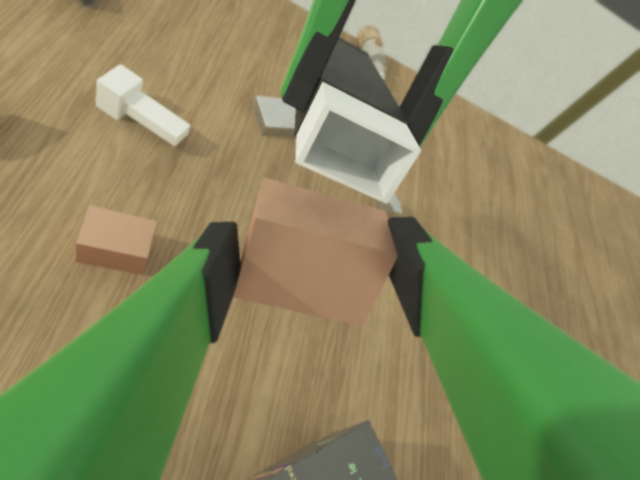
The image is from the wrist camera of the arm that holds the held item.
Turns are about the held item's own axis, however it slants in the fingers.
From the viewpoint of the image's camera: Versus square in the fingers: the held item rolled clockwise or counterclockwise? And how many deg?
clockwise, 19°

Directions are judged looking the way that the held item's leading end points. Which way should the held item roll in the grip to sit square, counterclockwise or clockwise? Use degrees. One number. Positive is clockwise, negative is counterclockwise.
-19

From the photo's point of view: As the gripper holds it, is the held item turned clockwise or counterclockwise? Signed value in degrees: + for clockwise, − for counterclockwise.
19

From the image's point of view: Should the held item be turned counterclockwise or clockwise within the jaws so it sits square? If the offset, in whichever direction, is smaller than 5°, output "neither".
counterclockwise
